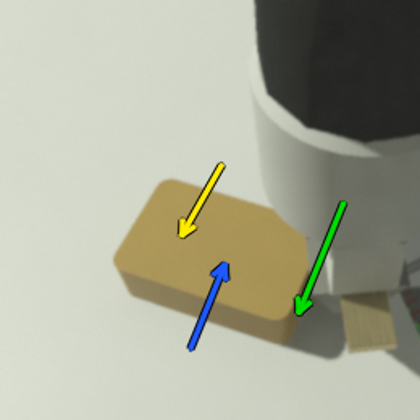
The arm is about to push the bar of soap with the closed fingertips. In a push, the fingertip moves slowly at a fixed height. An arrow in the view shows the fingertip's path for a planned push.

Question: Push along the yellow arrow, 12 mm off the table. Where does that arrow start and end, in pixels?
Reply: From (221, 165) to (181, 235)

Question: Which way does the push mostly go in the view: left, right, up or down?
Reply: down

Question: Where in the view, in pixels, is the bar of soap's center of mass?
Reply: (223, 259)

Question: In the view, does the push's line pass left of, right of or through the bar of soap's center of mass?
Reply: Left of it

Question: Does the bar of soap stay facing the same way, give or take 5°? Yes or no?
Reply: No
